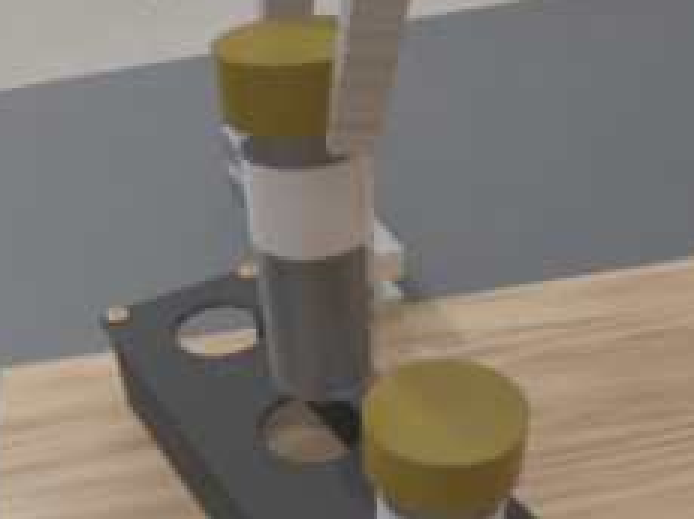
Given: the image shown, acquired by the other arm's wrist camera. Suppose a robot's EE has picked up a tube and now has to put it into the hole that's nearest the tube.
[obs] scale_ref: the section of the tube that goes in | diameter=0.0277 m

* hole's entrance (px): [312, 423]
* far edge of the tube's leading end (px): [324, 346]
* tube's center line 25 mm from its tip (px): [318, 286]
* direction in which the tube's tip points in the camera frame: [0.06, 0.75, 0.66]
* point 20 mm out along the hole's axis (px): [308, 364]
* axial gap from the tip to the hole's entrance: 20 mm
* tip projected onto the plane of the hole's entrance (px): [330, 431]
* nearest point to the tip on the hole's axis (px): [308, 365]
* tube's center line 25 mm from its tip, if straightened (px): [321, 287]
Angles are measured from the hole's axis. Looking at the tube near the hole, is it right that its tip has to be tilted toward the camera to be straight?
No
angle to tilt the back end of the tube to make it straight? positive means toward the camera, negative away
+2°
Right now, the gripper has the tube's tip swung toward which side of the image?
Right
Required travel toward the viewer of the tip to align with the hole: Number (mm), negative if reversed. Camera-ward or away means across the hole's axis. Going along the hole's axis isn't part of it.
-4
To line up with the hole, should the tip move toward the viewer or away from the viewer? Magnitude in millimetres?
4 mm away
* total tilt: 2°
